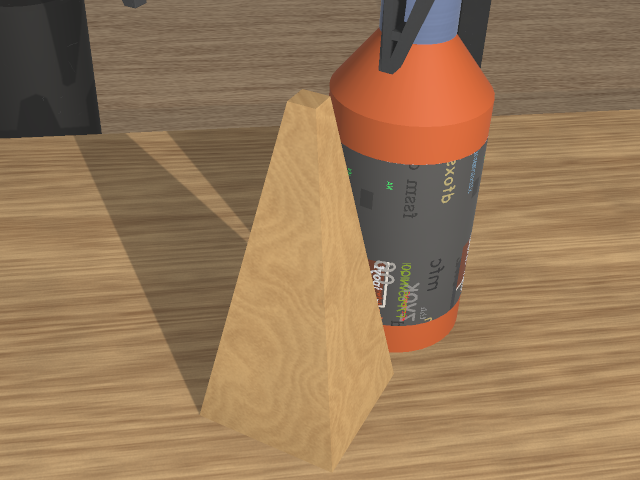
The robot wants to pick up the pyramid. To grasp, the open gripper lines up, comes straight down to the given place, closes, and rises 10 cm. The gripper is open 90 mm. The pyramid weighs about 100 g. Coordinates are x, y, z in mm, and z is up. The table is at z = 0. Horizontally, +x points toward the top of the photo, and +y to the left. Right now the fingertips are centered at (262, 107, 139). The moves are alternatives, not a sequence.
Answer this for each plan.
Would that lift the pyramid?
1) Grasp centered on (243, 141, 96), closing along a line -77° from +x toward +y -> No.
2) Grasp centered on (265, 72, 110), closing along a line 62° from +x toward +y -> No.
